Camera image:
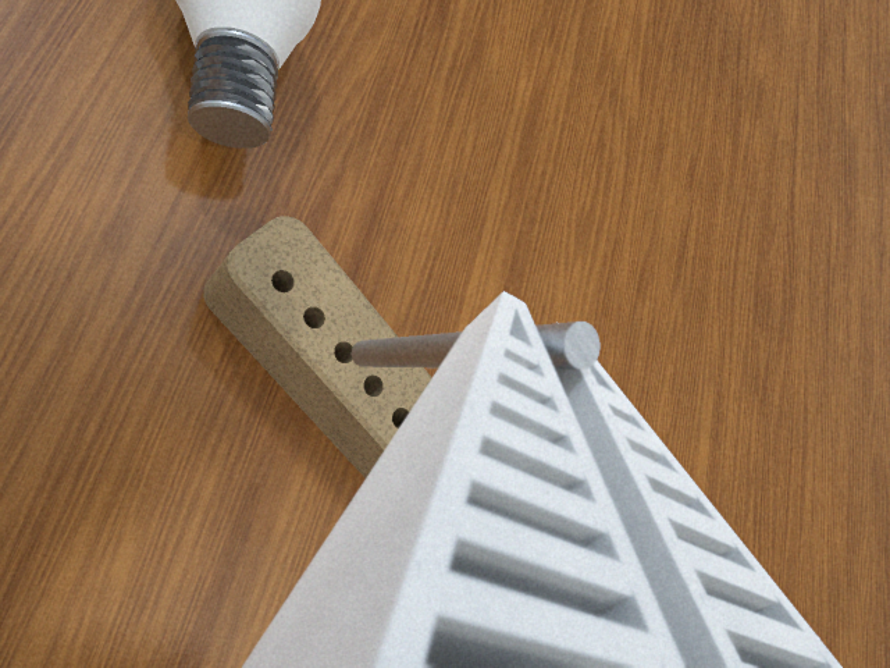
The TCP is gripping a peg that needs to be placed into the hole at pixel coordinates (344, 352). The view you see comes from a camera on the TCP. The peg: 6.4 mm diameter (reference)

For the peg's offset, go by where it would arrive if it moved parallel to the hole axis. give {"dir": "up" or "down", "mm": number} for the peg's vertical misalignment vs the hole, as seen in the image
{"dir": "down", "mm": 2.0}
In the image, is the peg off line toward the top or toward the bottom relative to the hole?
Toward the bottom
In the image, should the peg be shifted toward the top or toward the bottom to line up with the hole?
Toward the top
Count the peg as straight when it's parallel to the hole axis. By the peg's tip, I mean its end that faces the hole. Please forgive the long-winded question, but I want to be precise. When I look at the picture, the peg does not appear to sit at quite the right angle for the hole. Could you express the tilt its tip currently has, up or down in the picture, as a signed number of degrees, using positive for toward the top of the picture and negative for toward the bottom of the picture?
+6°
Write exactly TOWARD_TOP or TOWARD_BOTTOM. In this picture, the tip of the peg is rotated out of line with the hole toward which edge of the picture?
TOWARD_TOP
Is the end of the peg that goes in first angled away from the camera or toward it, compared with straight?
away
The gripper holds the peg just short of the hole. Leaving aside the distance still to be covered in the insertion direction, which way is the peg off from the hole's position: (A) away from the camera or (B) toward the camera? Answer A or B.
B
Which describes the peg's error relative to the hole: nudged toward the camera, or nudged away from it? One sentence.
It's nudged toward the camera.
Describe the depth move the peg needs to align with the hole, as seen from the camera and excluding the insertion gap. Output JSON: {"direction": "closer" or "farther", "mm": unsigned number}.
{"direction": "farther", "mm": 11.7}
